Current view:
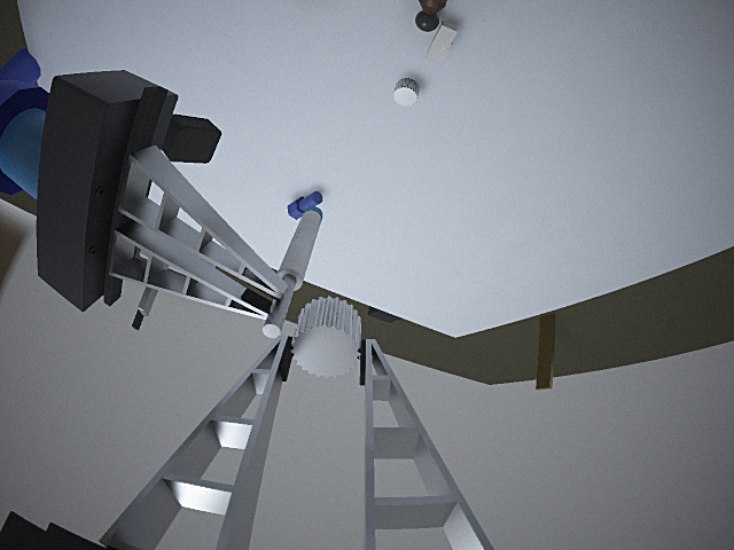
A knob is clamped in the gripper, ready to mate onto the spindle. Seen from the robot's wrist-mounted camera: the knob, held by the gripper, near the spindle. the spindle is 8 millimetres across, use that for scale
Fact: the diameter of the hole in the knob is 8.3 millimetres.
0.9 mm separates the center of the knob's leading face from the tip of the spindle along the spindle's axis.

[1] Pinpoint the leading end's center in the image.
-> (329, 322)
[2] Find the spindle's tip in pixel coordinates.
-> (271, 331)
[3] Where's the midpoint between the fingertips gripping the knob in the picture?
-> (326, 345)
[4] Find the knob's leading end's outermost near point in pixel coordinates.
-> (336, 299)
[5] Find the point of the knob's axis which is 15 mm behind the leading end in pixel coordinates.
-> (326, 346)
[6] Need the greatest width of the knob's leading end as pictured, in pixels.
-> 58 px
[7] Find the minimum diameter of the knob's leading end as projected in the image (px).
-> 46 px
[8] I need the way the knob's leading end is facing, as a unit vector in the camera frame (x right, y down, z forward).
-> [0.01, -0.48, 0.88]
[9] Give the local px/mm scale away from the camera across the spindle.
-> 1.7
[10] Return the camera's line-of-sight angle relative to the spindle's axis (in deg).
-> 43°
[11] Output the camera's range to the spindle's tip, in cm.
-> 15.6 cm
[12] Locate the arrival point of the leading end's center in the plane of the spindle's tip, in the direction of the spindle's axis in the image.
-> (329, 321)
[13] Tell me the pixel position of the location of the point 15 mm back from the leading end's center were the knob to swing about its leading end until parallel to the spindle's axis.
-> (325, 348)
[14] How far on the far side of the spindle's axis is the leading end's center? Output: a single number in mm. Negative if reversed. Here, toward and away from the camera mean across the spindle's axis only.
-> -13.4
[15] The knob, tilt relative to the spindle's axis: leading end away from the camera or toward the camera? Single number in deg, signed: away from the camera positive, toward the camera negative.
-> 3
